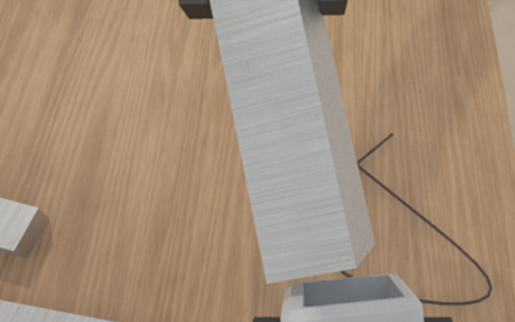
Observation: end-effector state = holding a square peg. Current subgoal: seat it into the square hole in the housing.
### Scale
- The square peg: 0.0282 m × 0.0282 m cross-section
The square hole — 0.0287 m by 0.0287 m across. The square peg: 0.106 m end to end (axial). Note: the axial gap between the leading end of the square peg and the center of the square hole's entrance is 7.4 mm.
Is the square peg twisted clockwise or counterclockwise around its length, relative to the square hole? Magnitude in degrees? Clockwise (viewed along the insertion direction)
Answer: Clockwise, 20°
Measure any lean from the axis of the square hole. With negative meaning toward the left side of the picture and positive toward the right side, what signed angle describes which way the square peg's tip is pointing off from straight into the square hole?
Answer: +9°
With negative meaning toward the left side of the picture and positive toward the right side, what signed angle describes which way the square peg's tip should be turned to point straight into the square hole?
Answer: -9°
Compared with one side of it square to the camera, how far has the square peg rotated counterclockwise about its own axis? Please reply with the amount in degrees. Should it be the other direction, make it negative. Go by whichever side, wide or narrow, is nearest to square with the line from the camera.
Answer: -20
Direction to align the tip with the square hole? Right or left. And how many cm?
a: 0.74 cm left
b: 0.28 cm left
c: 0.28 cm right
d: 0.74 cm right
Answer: d
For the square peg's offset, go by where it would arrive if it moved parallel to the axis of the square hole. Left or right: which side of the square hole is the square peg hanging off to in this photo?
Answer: left
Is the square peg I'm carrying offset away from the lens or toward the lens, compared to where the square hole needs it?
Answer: It's offset away from the lens.
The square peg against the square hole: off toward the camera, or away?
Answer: away
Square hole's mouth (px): x=349, y=289
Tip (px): x=324, y=262
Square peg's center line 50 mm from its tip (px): x=292, y=110
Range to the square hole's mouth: 16.0 cm
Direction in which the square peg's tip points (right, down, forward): [0.22, 0.97, -0.10]
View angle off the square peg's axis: 78°
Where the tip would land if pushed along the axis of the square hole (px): x=326, y=286
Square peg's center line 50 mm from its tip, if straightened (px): x=316, y=107
